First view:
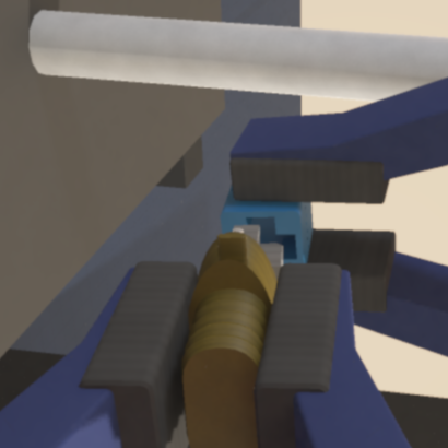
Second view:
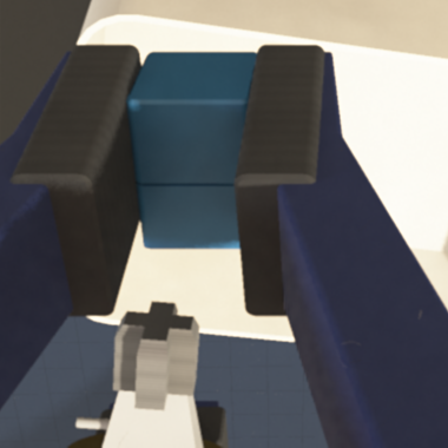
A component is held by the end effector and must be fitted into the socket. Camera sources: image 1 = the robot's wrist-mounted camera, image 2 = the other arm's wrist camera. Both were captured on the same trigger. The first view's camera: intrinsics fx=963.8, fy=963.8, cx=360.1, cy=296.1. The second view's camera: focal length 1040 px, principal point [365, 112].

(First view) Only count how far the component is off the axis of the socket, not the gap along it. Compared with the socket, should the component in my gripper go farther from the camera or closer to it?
It should go farther from the camera.
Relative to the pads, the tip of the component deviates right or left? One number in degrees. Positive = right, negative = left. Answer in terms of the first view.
-4.6
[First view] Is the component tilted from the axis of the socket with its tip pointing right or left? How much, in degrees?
2.4° left
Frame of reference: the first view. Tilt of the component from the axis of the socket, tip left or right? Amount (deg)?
2.4° left
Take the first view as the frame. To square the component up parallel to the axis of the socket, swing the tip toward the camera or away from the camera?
toward
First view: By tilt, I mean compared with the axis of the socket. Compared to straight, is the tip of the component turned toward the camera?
No
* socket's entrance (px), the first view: [263, 247]
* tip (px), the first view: [249, 253]
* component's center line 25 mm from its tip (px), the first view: [241, 302]
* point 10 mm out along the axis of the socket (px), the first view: [257, 268]
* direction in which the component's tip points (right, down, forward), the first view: [-0.05, -0.41, 0.91]
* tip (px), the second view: [158, 320]
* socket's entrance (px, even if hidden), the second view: [207, 217]
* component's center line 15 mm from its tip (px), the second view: [154, 390]
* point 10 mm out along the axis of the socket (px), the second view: [211, 266]
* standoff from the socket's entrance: 21.2 mm
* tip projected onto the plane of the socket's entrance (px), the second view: [147, 218]
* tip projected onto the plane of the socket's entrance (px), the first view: [261, 208]
